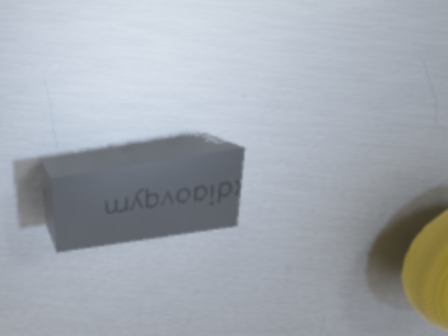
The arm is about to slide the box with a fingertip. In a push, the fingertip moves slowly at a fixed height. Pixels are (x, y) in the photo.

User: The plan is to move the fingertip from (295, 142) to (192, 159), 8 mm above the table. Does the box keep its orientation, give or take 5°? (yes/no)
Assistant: yes
